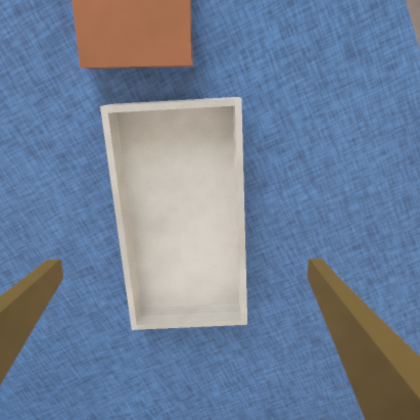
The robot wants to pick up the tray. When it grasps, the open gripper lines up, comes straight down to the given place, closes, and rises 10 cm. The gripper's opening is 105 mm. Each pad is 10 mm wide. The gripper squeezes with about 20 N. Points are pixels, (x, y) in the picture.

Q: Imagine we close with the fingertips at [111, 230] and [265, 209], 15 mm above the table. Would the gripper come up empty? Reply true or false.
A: false
